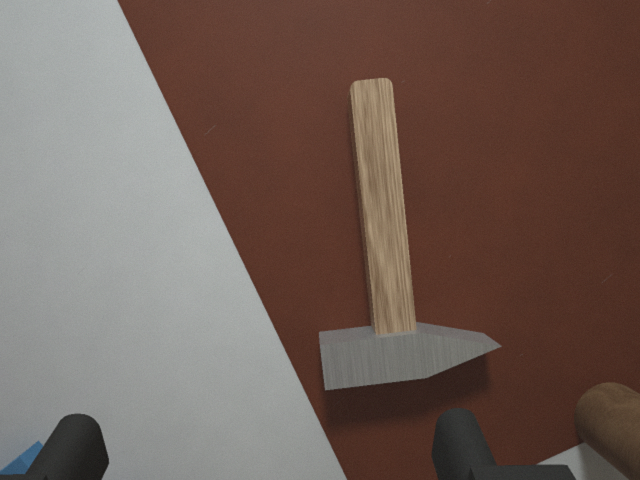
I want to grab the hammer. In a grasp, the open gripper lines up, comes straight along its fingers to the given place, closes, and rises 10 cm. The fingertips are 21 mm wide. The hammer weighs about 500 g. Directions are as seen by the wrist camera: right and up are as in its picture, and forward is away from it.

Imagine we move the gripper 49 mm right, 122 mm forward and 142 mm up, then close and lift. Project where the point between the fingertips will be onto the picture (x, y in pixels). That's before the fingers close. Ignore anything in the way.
[388, 70]

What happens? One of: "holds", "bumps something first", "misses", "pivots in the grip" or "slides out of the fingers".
misses
